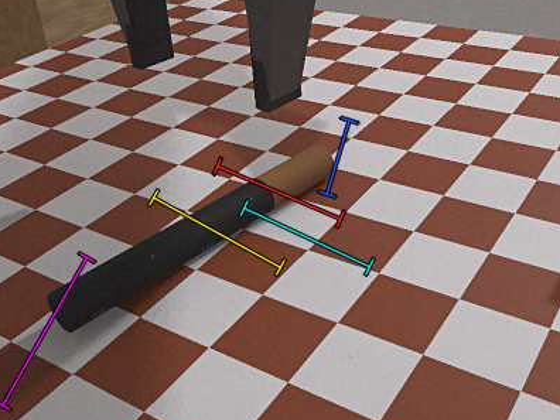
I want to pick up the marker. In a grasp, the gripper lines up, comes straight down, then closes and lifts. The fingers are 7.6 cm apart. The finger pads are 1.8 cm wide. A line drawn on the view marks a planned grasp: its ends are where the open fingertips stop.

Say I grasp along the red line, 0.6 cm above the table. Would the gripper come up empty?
No.
